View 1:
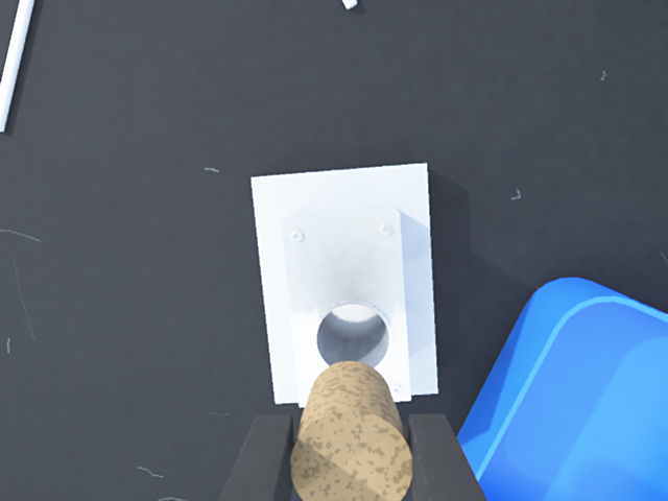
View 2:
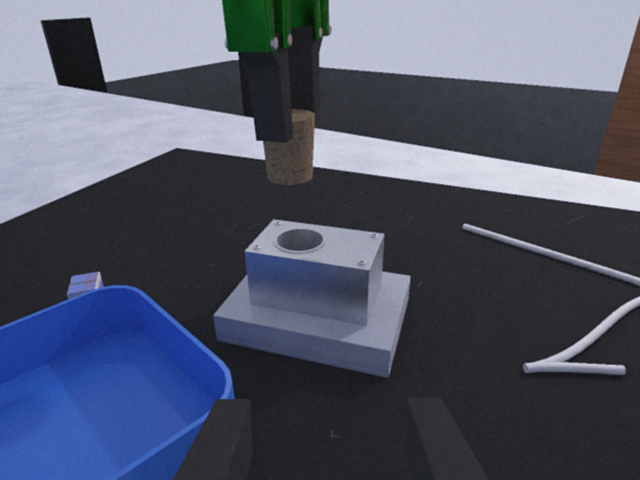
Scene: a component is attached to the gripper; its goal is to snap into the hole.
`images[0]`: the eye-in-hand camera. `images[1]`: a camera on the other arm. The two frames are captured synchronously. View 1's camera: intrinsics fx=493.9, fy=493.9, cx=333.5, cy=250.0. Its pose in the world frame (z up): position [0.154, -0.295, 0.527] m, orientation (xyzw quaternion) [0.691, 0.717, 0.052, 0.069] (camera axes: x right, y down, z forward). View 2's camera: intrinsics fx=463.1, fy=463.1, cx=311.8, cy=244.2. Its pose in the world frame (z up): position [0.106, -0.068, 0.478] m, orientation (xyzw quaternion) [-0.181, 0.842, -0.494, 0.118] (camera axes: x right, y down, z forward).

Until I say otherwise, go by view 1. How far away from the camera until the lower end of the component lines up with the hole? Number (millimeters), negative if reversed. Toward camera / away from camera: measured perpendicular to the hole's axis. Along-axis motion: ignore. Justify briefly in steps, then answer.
View 1: leading end at [350, 400], hole at [352, 340]
View 2: leading end at [290, 176], hole at [299, 239]
Let g be the gap along the axis, d the offset away from view 1's camera, and s the offset to the right in view 1
s ≈ -1.3 mm
In view 1 it looks 18.4 mm out along the axis: 0.34 g + 0.94 d + 0.01 s = 18.4
In view 2 it looks 36.5 mm out along the axis: 0.88 g + 0.19 d - 0.43 s = 36.5
Solving: g = 39.7 mm, d = 5.2 mm
Answer: -5.2
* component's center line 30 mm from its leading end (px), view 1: [351, 455]
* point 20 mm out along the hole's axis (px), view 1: [353, 359]
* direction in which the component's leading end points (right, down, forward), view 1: [0.03, -0.17, 0.99]
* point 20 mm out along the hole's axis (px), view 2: [298, 209]
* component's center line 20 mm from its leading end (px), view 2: [288, 142]
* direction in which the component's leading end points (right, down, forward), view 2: [0.02, 0.87, 0.48]
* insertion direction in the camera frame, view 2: [0.02, 0.87, 0.48]
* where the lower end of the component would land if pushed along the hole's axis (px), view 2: [292, 237]
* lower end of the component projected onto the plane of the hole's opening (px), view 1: [349, 352]
